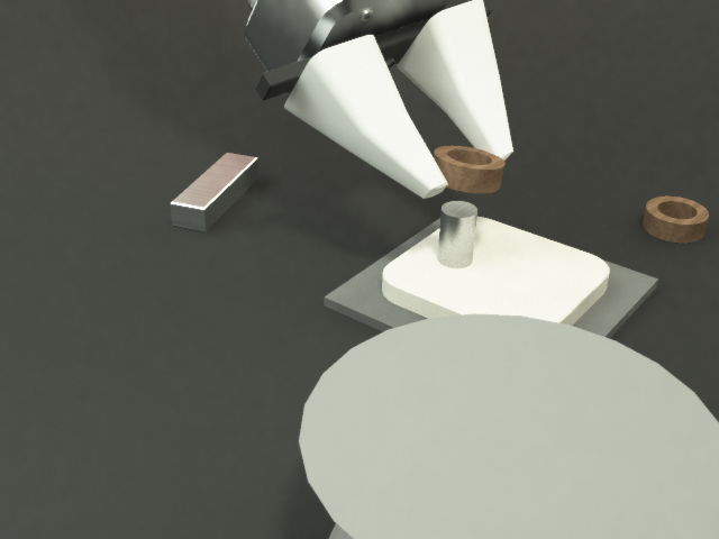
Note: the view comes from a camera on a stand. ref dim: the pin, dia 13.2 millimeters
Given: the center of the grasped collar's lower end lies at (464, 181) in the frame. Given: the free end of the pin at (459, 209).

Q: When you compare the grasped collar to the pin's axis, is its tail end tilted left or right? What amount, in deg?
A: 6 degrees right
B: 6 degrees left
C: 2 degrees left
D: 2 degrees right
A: A
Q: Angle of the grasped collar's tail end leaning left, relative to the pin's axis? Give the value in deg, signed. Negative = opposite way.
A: -6
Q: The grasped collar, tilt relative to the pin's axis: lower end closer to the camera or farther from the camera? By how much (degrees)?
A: 8 degrees closer
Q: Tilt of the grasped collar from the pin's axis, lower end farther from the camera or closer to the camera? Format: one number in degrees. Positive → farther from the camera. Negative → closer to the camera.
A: -8
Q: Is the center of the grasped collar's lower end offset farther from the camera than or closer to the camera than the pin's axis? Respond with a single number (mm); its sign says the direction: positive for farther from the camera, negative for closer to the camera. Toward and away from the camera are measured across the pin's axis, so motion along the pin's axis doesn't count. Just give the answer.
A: 1
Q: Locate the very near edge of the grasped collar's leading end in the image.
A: (464, 192)
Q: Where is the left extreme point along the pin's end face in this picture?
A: (441, 207)
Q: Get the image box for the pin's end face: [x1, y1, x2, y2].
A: [441, 200, 477, 217]
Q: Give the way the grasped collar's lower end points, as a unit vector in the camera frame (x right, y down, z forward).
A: [-0.14, 0.90, 0.41]
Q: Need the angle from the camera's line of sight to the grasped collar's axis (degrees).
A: 72
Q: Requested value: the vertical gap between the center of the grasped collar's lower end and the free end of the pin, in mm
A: 11
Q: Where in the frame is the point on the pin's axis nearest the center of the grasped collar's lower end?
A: (461, 182)
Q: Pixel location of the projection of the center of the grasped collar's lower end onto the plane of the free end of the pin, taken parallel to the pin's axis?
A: (462, 207)
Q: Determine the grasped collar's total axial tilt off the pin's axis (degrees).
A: 10
